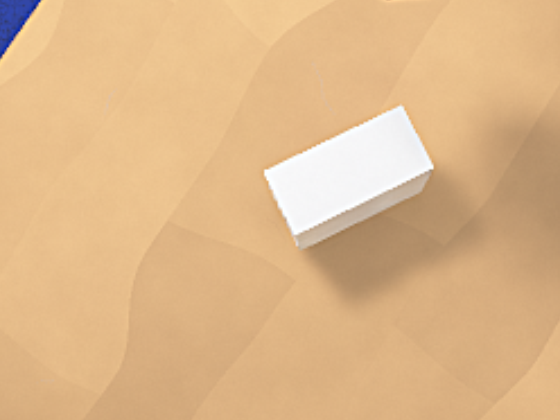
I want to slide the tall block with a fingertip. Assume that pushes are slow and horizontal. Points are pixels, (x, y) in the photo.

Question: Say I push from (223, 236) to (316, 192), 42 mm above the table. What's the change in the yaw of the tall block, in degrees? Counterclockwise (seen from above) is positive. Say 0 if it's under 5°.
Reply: 0
